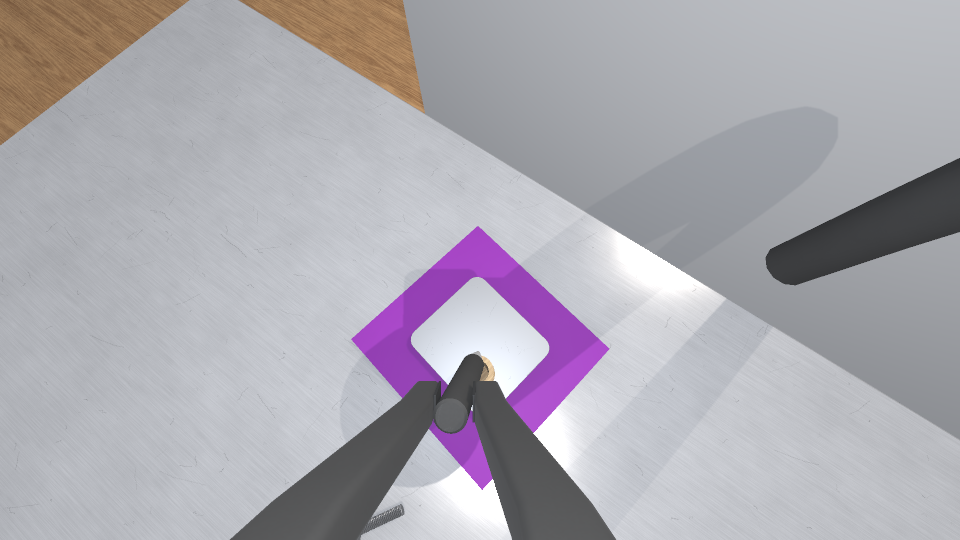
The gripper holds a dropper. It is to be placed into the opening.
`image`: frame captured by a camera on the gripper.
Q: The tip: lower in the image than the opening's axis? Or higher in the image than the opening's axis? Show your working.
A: Tip at (478, 352), opening at (477, 371)
Gap along the axis ≈ 42.1 mm
Pushed straight in, it lands at (478, 358)
Its miss has a component of 12.7 px toward the top of the picture
Scale that way ≈ 1.45 px/mm
Offset = 12.7 / 1.45 = 8.8 mm
Answer: higher
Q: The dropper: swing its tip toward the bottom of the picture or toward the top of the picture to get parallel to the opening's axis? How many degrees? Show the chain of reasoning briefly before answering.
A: Tip at (478, 352)
50 mm back along its center line: (469, 373)
If it were straight, that would be at (477, 342)
The difference has a component of 30.9 px toward the bottom of the picture
At about 2.13 px/mm, that's 30.9 / 2.13 = 14.5 mm
Its back end leans asin(14.5 / 50) = 17° that way, so its tip points toward the top of the picture
Answer: 17 degrees down
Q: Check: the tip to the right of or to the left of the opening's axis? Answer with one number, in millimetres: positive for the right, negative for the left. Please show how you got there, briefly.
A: Tip at (478, 352), opening at (477, 371)
Gap along the axis ≈ 42.1 mm
Pushed straight in, it lands at (478, 358)
Its miss has a component of 0.6 px to the right
Scale that way ≈ 1.41 px/mm
Offset = 0.6 / 1.41 = 0.4 mm
Answer: 0.4
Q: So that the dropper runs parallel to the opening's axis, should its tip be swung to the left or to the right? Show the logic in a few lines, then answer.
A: Tip at (478, 352)
50 mm back along its center line: (469, 373)
If it were straight, that would be at (477, 342)
The difference has a component of 8.6 px to the left
At about 2.09 px/mm, that's 8.6 / 2.09 = 4.1 mm
Its back end leans asin(4.1 / 50) = 5° that way, so its tip points to the right
Answer: left
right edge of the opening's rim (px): (488, 371)
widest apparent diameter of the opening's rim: 23 px
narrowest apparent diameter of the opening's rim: 22 px
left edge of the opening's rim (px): (466, 371)
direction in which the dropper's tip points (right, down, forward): [0.08, 0.02, 1.00]
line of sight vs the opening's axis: 3 degrees
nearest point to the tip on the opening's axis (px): (477, 367)
